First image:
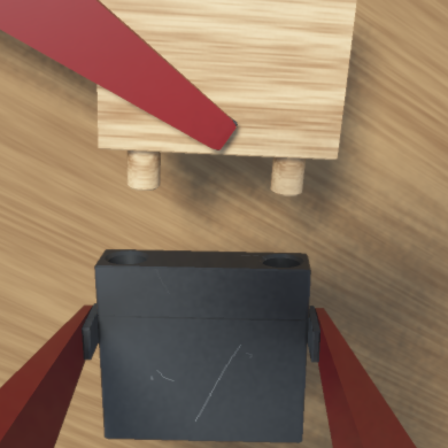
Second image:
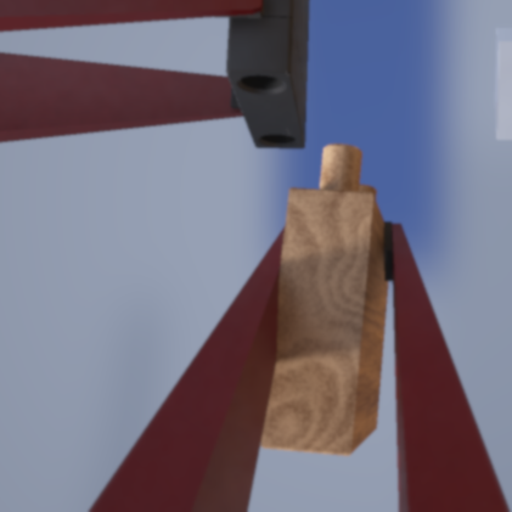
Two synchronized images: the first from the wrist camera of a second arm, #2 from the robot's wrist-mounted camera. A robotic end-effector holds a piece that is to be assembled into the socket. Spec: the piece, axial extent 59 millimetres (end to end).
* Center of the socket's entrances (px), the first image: (204, 258)
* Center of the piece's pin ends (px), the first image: (215, 189)
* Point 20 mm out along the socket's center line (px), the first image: (204, 173)
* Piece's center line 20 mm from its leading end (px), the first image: (219, 109)
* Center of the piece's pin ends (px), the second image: (353, 169)
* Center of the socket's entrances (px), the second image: (270, 115)
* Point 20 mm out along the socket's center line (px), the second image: (267, 200)
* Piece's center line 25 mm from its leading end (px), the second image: (343, 278)
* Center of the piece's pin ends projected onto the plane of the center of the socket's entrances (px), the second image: (353, 119)
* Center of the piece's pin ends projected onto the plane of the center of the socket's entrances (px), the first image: (215, 235)
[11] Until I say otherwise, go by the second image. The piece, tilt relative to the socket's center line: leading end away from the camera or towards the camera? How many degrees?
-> 3° towards
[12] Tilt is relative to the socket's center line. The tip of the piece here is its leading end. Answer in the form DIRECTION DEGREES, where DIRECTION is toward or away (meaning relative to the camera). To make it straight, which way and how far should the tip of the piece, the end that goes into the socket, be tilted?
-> away 3
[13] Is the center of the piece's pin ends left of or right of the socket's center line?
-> Right
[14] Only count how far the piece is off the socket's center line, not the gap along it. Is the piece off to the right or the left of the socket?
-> It's off to the right.
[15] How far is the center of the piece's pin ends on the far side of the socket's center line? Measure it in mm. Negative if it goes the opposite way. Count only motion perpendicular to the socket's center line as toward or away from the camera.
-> 0.4
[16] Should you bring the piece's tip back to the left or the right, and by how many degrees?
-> The left, 4°
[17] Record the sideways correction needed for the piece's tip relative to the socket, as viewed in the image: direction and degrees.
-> Left, 4°
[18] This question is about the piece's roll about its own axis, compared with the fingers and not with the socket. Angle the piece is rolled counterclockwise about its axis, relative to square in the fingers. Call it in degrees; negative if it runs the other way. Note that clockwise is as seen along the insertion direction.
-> 5
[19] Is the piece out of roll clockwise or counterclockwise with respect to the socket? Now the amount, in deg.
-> 6° counterclockwise
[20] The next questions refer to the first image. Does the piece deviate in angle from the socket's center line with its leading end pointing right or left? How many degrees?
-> 3° left
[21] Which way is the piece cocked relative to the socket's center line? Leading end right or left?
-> Left
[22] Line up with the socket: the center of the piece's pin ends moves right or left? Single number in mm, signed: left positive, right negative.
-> 2.7
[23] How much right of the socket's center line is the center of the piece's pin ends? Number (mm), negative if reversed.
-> 2.7
